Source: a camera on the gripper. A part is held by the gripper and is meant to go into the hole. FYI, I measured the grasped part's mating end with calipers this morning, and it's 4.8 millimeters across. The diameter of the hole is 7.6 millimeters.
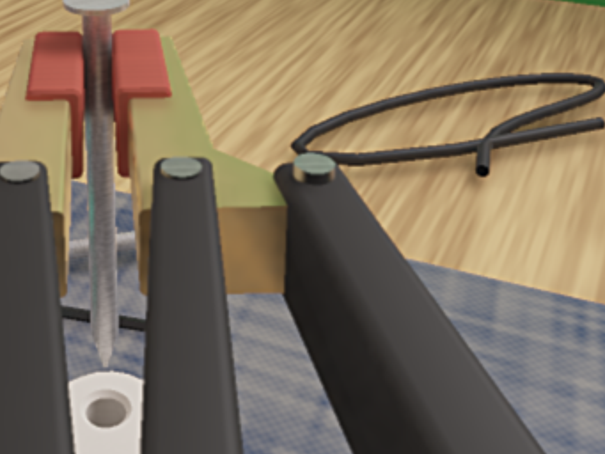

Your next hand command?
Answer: It's lined up and straight, so guide it straight in.
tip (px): [105, 366]
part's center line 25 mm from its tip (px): [102, 246]
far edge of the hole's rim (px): [105, 393]
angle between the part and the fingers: 90 deg
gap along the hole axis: 9 mm
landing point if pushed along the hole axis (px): [106, 408]
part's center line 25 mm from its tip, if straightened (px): [102, 246]
